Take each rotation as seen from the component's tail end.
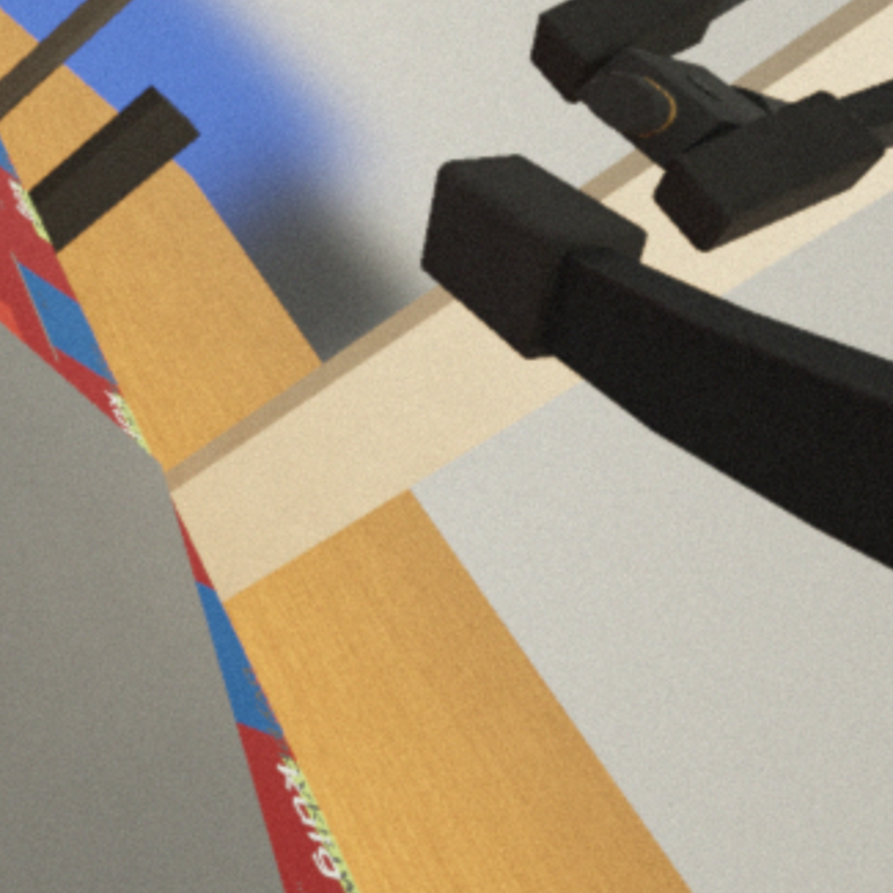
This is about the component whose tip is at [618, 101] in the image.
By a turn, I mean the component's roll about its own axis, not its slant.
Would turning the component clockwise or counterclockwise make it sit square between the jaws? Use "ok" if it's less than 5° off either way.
Counterclockwise
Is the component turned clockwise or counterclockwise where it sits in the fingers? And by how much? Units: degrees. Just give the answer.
Clockwise, 8°
